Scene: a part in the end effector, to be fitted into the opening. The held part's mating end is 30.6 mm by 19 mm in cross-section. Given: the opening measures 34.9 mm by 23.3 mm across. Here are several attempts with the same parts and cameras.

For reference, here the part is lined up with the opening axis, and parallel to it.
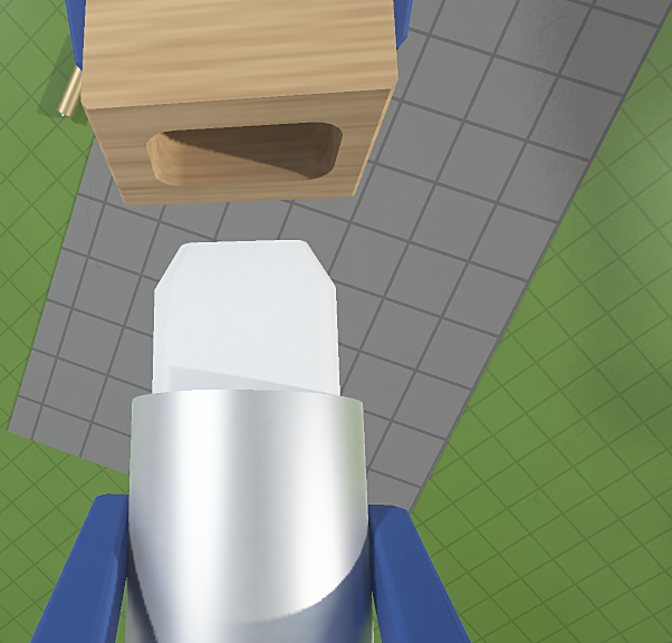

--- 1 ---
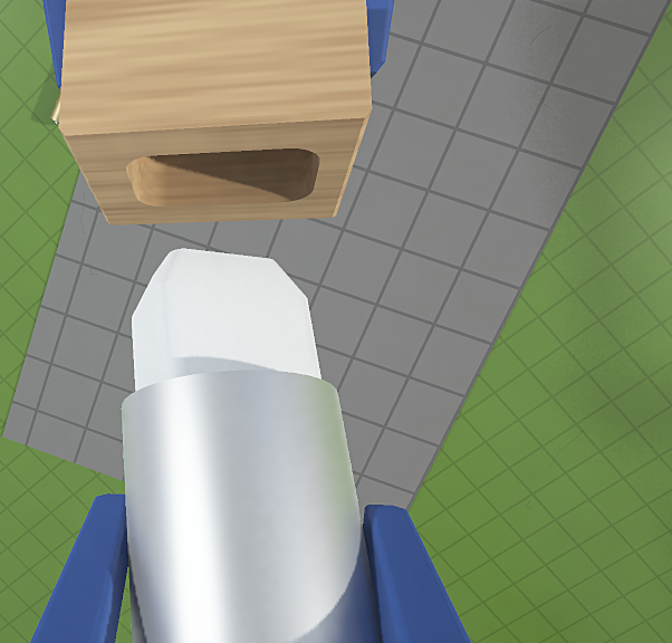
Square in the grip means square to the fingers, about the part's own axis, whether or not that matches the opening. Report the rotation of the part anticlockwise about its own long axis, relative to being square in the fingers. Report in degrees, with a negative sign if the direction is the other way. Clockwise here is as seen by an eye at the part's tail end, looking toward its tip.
-26.2
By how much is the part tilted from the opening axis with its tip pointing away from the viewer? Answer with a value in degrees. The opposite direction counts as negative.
10.7
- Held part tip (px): (213, 270)
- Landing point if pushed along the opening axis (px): (213, 196)

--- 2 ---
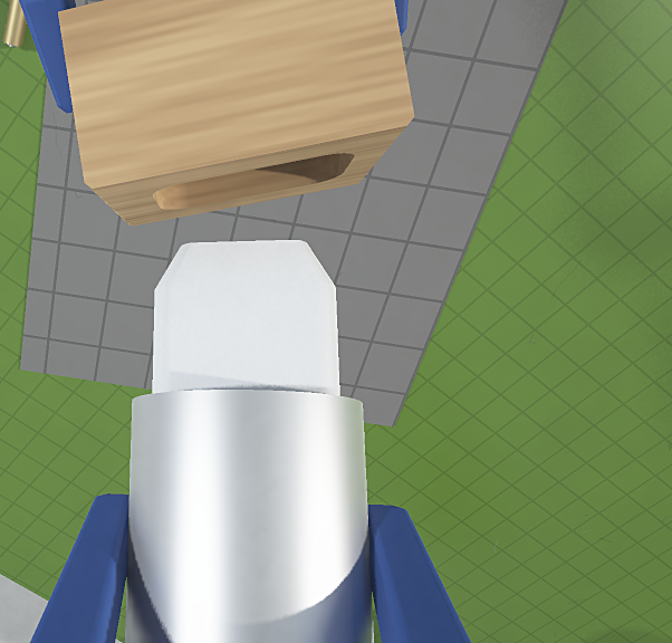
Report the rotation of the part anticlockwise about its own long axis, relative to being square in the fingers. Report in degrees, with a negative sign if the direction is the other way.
0.0
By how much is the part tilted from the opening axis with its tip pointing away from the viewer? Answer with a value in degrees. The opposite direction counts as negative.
13.3
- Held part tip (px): (242, 254)
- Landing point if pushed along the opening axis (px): (231, 187)

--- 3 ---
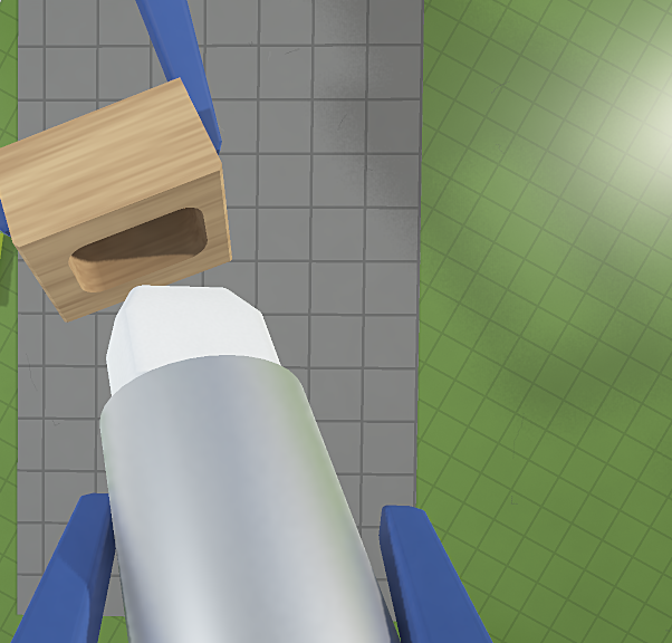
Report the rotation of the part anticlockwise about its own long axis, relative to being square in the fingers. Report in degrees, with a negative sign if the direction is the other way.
-17.7
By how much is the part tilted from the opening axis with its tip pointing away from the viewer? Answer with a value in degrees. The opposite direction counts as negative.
15.4
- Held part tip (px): (175, 309)
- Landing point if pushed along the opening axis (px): (139, 216)

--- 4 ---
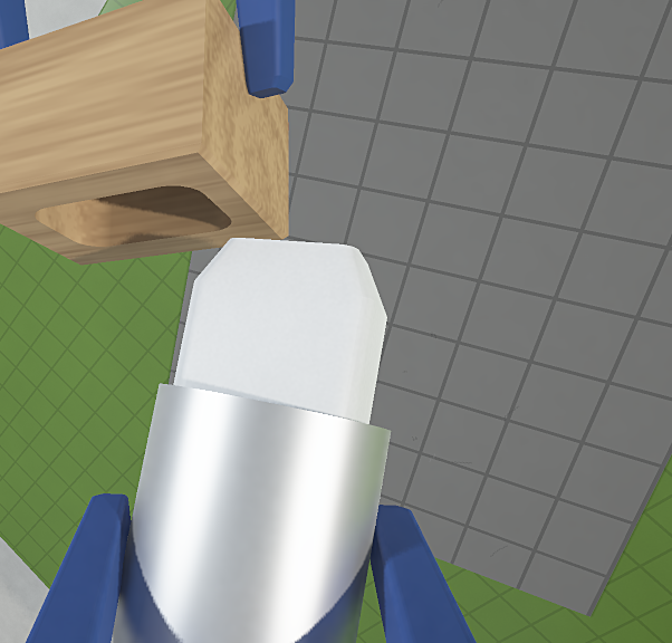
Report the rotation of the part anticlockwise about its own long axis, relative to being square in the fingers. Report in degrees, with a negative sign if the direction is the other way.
18.8
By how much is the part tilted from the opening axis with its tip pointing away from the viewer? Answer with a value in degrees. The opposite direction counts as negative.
-5.0
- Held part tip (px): (297, 252)
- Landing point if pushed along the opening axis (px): (297, 209)

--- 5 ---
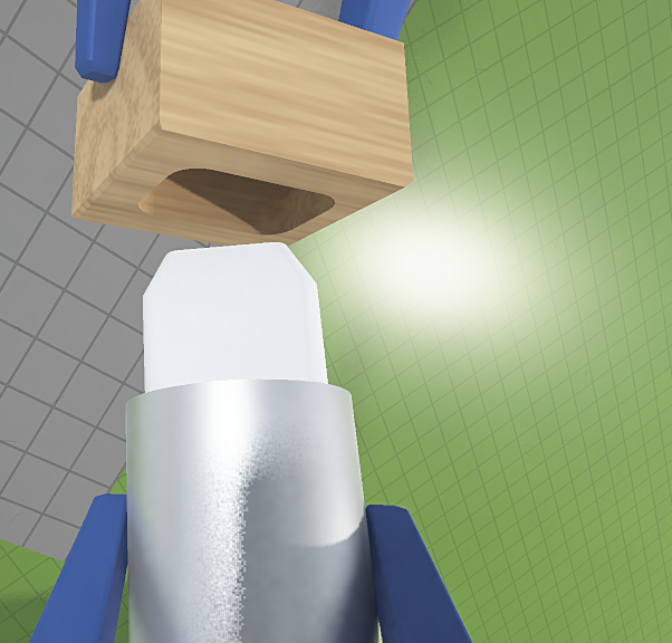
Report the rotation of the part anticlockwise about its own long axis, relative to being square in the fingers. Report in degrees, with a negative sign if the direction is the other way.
0.2
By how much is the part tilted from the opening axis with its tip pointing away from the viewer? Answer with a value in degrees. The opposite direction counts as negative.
5.1
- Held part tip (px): (225, 261)
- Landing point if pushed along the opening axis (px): (225, 203)

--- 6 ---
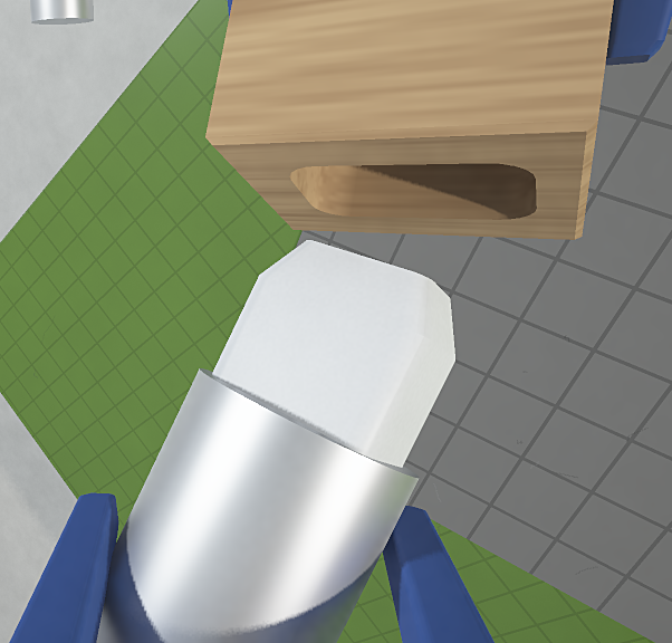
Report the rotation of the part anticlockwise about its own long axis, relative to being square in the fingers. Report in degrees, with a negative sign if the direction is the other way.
32.3
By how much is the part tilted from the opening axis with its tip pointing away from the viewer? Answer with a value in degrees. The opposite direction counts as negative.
-4.2
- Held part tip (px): (376, 268)
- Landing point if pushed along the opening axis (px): (387, 198)

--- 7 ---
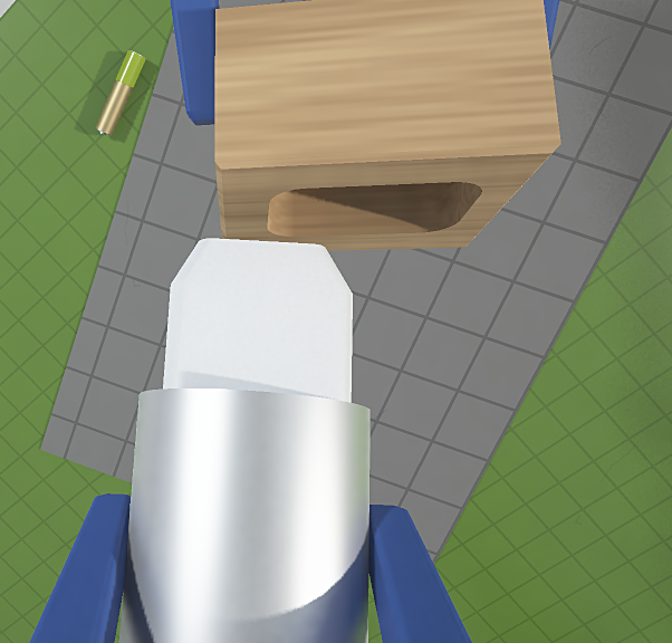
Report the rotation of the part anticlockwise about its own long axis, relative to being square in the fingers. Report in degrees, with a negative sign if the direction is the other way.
-5.9
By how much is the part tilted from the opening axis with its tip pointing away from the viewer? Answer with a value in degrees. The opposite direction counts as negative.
0.0
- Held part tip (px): (258, 253)
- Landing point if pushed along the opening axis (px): (257, 211)
